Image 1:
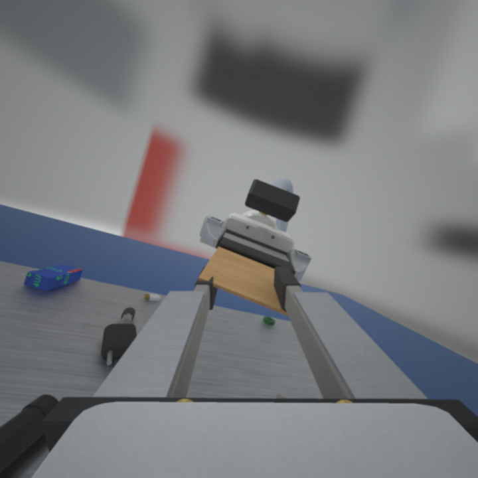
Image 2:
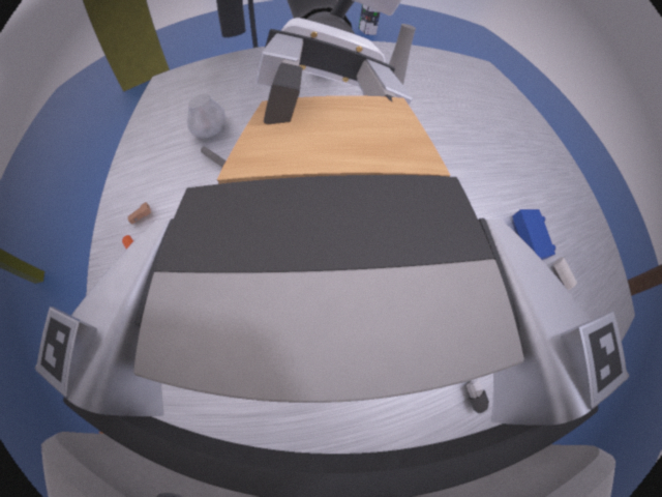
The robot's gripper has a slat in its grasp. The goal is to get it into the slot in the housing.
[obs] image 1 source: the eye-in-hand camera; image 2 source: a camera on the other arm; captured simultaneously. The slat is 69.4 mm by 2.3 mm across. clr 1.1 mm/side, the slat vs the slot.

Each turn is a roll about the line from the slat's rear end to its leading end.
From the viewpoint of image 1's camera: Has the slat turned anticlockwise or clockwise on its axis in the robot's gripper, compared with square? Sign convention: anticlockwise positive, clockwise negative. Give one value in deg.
-21
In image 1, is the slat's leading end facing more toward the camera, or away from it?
away
